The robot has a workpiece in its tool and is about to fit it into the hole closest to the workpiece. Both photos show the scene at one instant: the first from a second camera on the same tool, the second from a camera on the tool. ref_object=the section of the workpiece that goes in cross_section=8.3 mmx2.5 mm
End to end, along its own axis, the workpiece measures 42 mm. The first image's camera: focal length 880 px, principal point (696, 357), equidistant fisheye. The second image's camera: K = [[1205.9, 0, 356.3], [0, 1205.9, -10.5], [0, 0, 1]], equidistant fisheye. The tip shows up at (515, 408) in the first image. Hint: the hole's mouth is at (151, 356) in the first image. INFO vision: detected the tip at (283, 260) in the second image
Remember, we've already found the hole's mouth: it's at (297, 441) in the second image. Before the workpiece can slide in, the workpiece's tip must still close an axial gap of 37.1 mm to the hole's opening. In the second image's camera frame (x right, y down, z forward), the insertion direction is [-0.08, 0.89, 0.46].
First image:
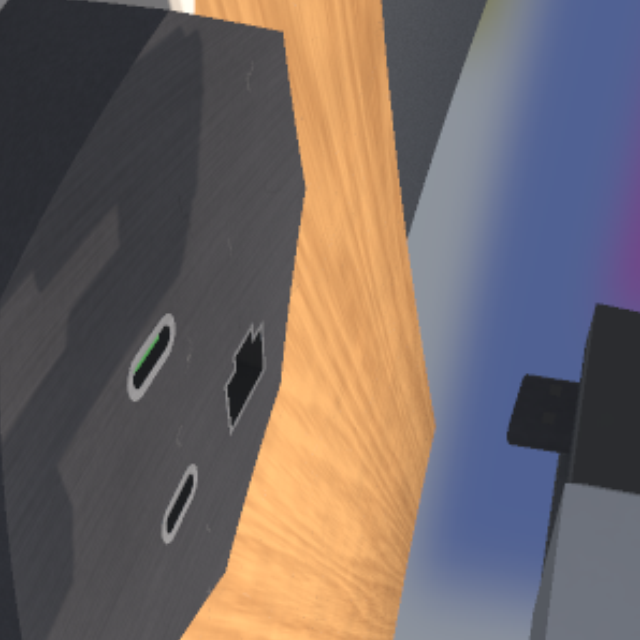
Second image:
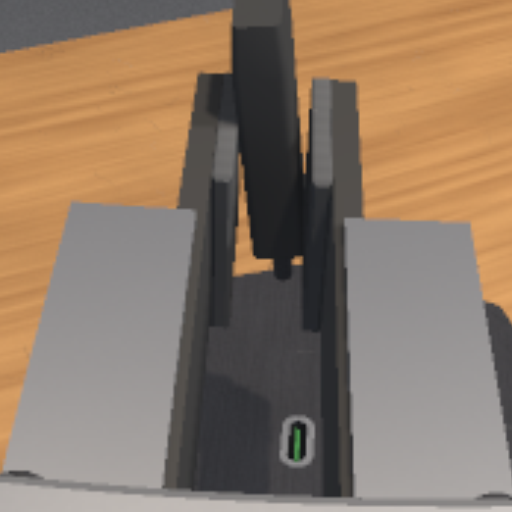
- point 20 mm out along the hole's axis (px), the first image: (336, 398)
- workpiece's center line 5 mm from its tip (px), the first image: (569, 416)
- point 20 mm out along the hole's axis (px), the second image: (303, 351)
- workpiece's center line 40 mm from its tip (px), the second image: (259, 11)
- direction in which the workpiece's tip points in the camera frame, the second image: [0.04, 0.86, 0.51]
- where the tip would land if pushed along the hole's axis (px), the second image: (274, 439)
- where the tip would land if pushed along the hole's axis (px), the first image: (147, 327)

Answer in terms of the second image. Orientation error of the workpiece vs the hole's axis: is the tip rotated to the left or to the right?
right

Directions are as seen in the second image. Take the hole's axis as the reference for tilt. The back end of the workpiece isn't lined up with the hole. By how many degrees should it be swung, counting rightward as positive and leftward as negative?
+6°

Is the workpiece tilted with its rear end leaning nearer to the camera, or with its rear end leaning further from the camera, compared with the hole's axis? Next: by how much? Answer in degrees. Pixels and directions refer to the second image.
nearer, 4°

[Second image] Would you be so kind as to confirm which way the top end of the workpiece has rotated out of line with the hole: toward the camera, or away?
Toward
